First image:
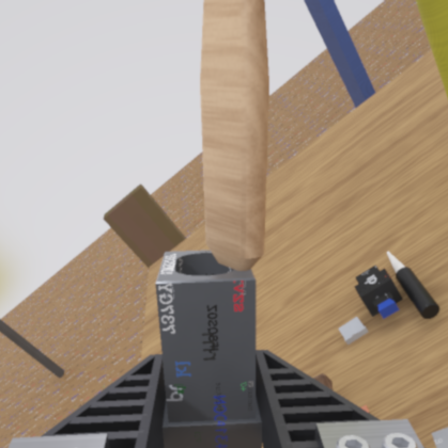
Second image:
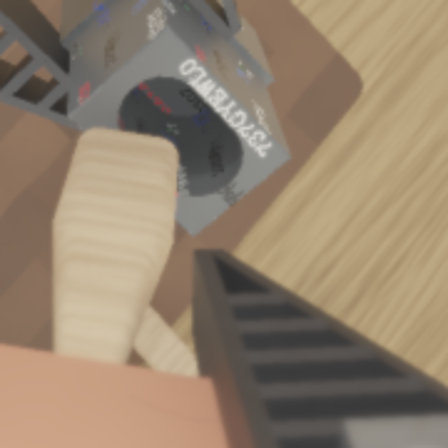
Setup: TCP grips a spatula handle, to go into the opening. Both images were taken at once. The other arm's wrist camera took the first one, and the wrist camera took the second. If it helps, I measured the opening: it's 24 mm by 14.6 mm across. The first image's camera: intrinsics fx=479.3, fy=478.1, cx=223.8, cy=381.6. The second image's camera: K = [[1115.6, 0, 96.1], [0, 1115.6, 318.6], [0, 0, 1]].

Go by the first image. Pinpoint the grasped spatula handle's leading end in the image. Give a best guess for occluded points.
(234, 264)
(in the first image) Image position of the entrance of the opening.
(205, 263)
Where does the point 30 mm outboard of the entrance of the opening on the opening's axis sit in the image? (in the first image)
(198, 125)
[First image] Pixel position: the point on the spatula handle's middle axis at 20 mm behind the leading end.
(234, 174)
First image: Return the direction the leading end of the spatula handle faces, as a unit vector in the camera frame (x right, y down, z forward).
[0.02, 0.82, 0.57]
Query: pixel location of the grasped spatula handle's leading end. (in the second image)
(128, 145)
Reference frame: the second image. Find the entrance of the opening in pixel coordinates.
(181, 138)
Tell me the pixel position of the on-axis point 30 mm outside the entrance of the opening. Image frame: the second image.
(195, 223)
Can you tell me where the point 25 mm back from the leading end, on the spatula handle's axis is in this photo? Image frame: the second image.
(118, 201)
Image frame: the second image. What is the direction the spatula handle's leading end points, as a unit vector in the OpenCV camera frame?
[0.09, -0.46, 0.88]
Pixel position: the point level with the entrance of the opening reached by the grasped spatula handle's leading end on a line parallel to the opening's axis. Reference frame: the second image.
(128, 144)
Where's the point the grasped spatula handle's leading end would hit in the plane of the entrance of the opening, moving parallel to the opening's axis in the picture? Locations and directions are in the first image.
(234, 267)
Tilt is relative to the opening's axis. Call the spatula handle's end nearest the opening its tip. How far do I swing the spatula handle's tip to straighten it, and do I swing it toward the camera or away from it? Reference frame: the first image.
7°, toward the camera
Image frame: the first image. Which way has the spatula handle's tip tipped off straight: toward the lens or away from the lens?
Away from the lens, by 7°.
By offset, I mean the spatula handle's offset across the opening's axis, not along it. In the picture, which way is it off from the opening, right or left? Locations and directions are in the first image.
right
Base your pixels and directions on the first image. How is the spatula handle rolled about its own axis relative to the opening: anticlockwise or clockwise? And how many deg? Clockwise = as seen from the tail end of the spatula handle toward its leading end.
38 degrees anticlockwise
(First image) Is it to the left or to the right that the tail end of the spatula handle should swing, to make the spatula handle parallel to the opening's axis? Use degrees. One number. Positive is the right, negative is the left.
0
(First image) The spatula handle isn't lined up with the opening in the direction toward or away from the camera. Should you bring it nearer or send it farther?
Farther
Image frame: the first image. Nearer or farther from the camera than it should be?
nearer
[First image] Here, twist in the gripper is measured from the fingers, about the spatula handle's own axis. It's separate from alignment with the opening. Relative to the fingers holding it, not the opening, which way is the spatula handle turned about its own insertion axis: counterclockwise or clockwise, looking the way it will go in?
Clockwise
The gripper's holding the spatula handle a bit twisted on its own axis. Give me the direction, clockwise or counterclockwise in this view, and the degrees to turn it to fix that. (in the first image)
Counterclockwise, 10°
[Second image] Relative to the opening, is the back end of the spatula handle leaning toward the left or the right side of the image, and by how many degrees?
Toward the left side, 4 degrees
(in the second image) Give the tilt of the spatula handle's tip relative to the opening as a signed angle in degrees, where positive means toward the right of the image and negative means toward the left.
+4°
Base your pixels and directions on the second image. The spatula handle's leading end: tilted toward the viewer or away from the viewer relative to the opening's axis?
away
